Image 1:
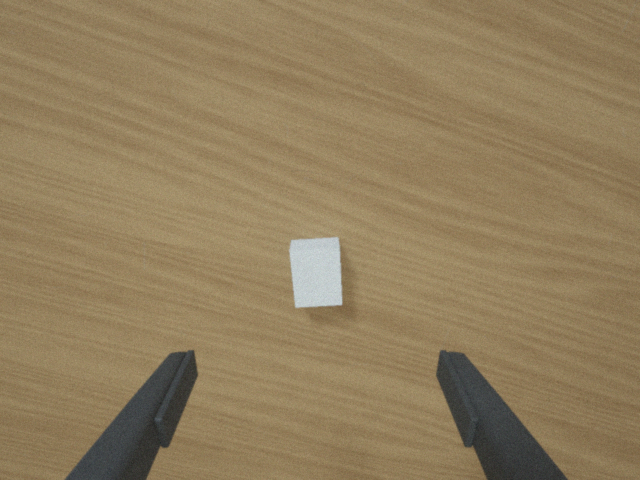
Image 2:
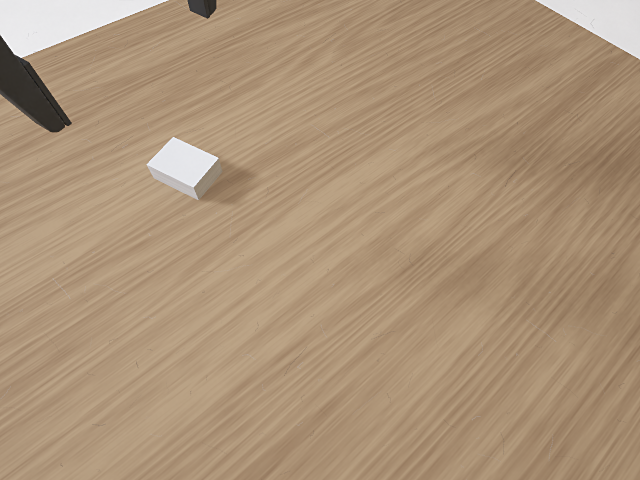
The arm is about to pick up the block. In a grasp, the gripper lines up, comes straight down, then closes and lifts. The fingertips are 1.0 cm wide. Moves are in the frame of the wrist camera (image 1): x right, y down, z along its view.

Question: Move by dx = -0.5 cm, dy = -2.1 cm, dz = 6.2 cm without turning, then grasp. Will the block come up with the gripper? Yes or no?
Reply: Yes
